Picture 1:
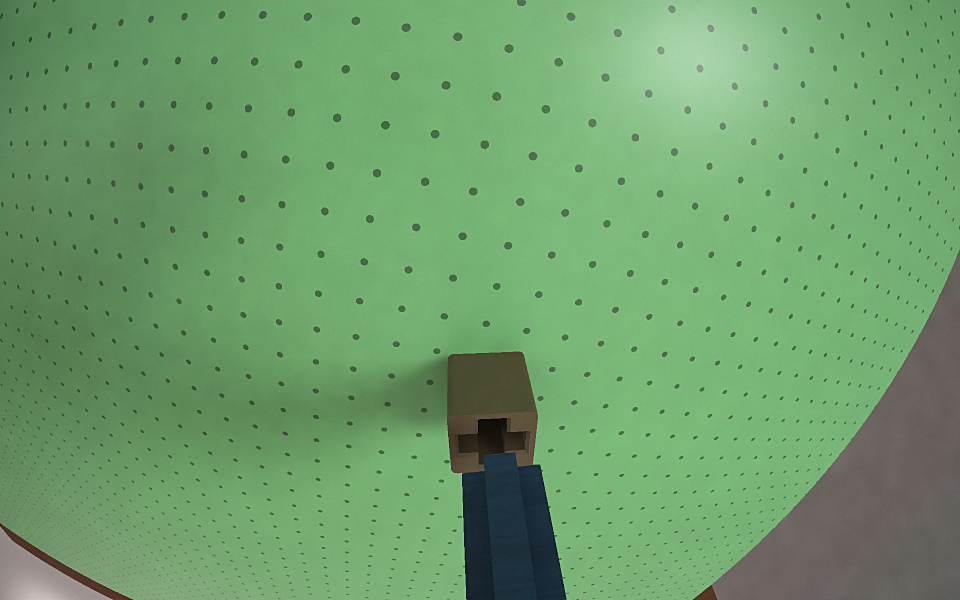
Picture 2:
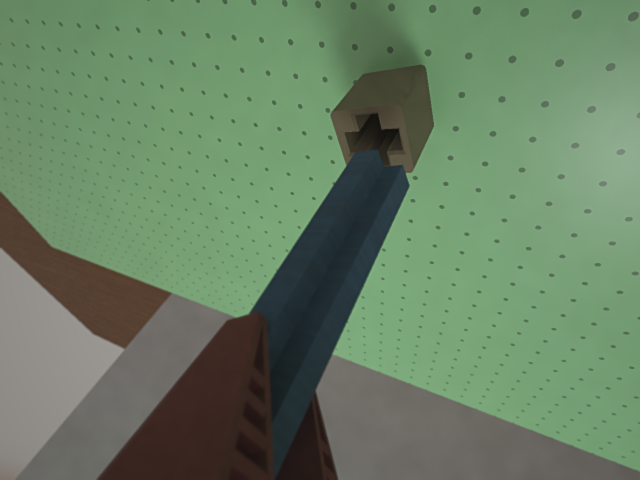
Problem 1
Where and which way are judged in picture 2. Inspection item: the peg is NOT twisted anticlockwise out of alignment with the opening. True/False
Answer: False
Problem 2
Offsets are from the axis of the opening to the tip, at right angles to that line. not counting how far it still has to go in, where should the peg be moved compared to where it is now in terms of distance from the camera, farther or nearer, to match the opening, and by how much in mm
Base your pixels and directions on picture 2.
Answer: farther, 5 mm
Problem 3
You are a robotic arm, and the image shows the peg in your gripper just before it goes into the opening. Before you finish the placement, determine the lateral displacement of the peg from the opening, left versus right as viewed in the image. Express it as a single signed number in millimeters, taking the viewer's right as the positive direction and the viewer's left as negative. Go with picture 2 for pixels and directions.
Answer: +7 mm
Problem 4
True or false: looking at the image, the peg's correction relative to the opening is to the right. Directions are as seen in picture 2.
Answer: False
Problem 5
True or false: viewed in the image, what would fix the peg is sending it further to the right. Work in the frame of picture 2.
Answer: False
